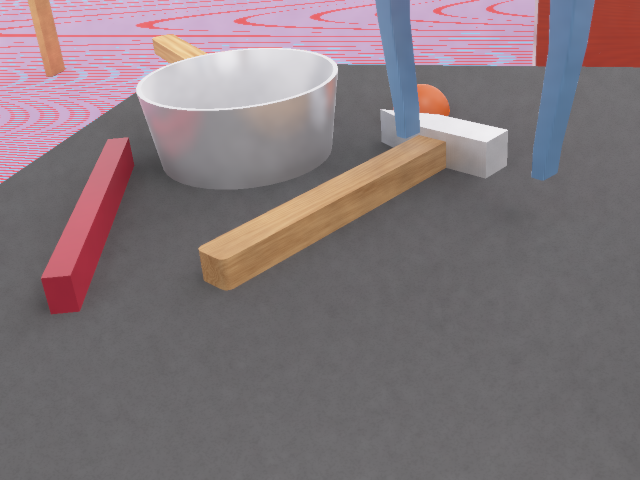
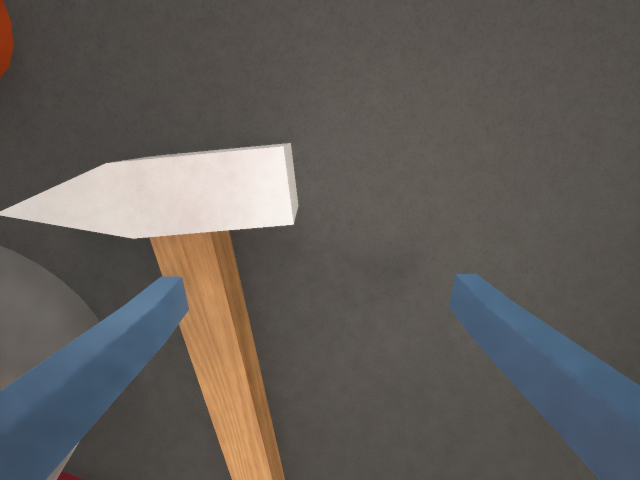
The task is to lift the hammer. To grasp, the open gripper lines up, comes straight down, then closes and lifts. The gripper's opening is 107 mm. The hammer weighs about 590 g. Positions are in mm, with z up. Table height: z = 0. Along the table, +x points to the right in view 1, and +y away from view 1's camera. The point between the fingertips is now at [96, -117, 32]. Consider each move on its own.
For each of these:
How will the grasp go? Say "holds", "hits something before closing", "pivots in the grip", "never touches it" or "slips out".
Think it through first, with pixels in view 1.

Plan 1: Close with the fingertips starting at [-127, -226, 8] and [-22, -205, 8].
Open fingertips: [118, 290] and [298, 260]
Their height above the table: 8 mm
Way in: clear.
The fingers overlap it by 13 mm from their tips.
They meet a corner or a slope.
That's too steep for friction to hold.
Answer: slips out

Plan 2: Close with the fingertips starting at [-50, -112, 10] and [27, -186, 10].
Open fingertips: [261, 193] and [377, 236]
Their height above the table: 10 mm
Way in: clear.
The fingers overlap it by 11 mm from their tips.
Width at the pads: 24 mm
Once gripped, the pads press on it head-on.
Weight: about 590 g
Center of mass: [435, 148], 127 mm horizontally from the middle of where it's gripped
That's more twist than the pads can resist.
Answer: pivots in the grip
